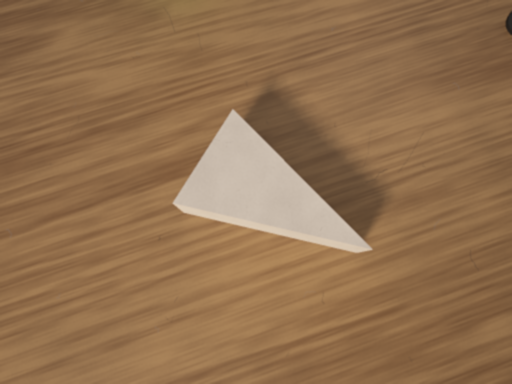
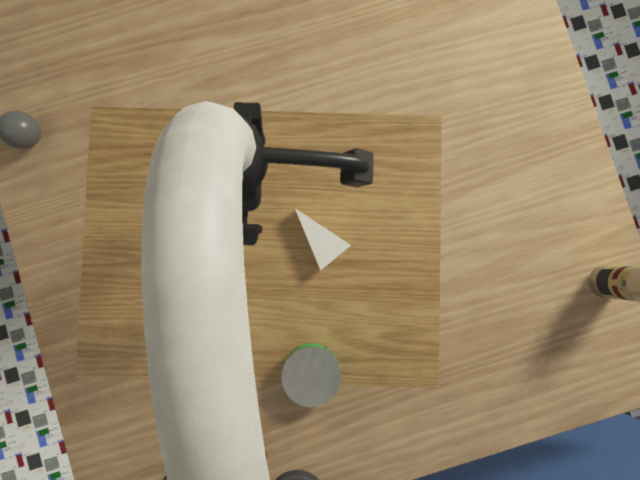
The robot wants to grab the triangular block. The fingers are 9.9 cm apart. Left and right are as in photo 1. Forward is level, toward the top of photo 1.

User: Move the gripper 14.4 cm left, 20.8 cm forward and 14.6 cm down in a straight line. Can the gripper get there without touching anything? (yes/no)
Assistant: no
